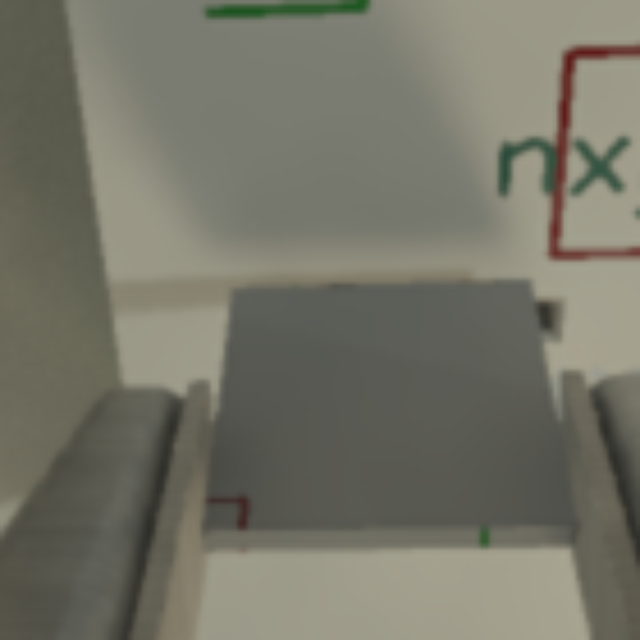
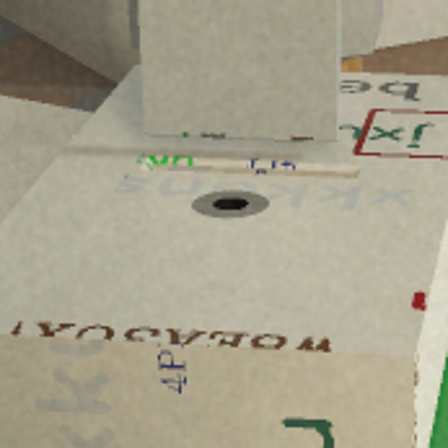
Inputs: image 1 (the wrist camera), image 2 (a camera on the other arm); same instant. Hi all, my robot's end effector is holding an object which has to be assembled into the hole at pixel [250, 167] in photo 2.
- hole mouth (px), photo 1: [403, 323]
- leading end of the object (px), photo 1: [380, 293]
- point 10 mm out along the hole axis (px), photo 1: [406, 399]
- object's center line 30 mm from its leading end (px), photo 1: [387, 520]
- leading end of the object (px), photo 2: [241, 137]
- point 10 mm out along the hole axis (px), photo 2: [247, 84]
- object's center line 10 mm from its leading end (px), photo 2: [240, 52]
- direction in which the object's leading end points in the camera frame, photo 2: [-0.01, 0.88, 0.47]
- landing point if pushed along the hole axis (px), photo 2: [242, 154]
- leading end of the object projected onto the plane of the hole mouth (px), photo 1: [380, 278]
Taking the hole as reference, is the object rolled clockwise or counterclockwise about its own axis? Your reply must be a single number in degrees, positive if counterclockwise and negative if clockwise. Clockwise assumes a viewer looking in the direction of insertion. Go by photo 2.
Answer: 0
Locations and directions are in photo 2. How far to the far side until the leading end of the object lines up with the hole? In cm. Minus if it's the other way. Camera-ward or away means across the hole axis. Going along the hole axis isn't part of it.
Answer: -0.49
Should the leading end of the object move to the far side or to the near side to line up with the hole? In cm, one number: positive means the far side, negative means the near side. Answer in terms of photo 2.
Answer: -0.49
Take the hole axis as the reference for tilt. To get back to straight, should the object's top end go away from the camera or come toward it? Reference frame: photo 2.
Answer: Toward
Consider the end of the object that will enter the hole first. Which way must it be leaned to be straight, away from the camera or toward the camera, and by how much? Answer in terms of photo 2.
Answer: Away from the camera, 6°
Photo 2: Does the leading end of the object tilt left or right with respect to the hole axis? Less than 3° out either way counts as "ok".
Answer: ok
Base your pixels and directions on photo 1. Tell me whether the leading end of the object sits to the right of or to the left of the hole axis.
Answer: left
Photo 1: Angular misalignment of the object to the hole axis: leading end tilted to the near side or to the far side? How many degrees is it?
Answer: far side, 6°
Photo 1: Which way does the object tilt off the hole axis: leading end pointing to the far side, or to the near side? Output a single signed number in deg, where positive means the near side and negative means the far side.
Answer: -6
